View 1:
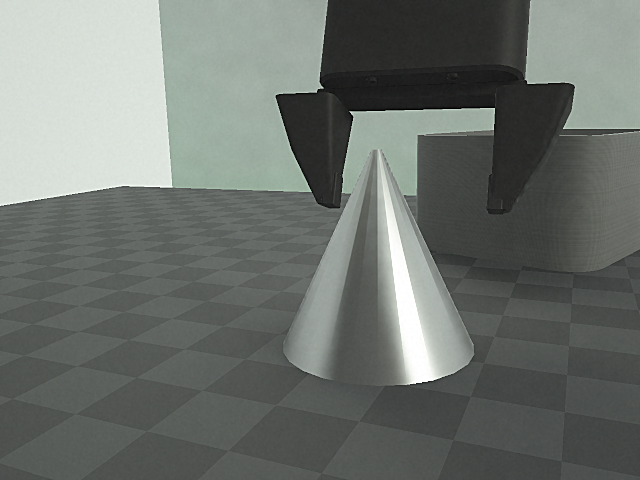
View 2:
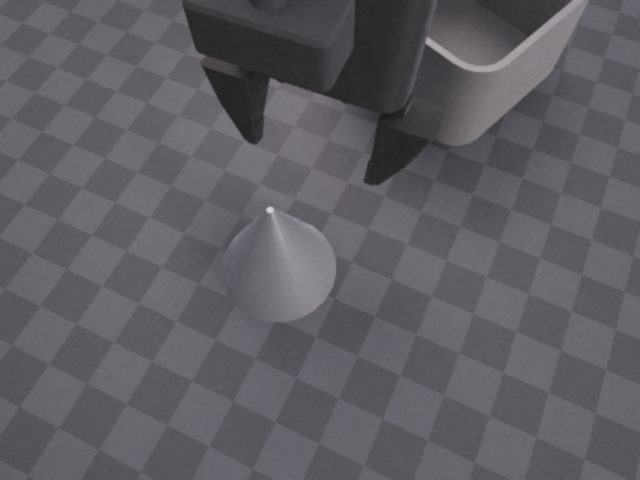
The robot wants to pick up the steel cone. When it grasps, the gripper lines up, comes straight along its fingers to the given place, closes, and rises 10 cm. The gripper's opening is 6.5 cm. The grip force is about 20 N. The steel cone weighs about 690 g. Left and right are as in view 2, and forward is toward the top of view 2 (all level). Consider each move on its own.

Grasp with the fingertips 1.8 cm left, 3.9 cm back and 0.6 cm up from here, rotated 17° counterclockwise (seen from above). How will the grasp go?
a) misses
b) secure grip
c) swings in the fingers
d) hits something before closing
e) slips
e

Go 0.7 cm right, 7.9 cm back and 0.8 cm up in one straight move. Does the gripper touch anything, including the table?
Yes.

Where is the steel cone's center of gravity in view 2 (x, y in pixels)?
(277, 254)
